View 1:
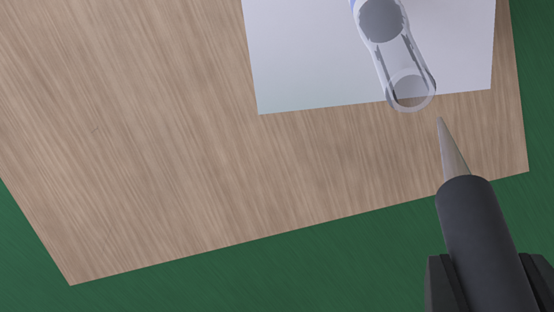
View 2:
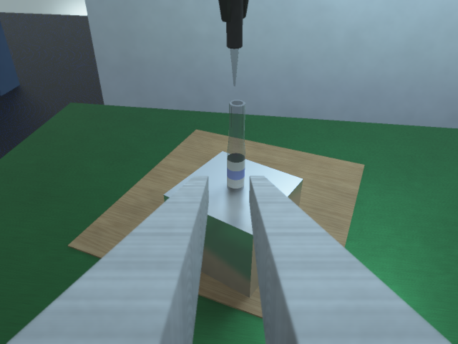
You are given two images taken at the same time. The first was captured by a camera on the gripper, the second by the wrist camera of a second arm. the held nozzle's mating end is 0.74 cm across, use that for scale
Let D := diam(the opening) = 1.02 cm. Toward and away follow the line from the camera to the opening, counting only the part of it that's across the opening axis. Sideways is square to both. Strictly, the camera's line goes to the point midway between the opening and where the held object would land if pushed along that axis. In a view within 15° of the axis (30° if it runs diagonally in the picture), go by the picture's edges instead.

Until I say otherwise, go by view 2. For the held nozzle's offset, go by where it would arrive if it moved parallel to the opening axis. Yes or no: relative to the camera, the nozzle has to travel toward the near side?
No
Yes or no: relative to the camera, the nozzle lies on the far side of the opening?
No
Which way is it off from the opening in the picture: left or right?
Left
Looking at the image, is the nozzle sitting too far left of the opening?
Yes
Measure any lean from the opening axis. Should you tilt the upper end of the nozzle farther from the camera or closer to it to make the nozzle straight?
closer
